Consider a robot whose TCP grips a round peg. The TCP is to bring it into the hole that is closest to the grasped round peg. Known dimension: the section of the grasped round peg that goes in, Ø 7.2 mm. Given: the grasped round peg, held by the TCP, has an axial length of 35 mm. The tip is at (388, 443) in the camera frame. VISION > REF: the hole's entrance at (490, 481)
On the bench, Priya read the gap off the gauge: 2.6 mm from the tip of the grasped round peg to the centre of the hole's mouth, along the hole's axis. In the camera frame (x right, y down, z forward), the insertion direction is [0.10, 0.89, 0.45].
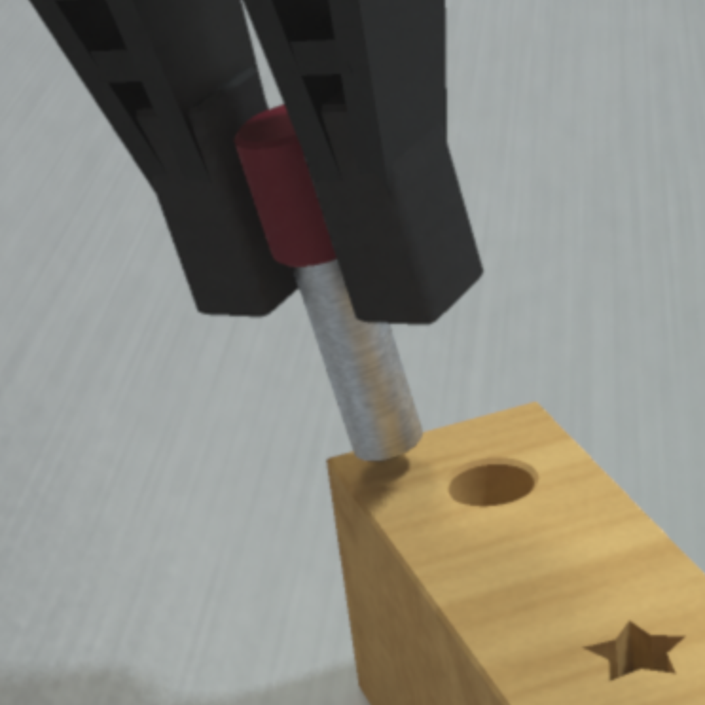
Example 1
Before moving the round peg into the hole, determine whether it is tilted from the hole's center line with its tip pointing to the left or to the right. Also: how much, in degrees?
Right, 9°

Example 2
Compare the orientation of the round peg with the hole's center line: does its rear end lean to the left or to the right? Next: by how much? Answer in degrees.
Left, 9°

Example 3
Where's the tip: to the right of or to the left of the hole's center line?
Left

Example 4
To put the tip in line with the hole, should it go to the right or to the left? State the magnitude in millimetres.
Right, 9.4 mm

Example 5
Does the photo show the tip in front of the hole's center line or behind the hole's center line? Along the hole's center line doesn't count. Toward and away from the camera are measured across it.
Behind

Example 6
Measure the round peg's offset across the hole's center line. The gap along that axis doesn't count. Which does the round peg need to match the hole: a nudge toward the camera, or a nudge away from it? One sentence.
It needs a nudge toward the camera.
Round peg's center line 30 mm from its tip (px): (301, 170)
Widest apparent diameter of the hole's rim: 86 px
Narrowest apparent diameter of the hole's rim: 43 px
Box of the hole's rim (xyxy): [447, 460, 533, 503]
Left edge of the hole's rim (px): (447, 486)
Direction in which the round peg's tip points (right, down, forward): [0.26, 0.86, 0.45]
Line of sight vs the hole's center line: 60°
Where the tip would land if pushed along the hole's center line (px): (391, 466)
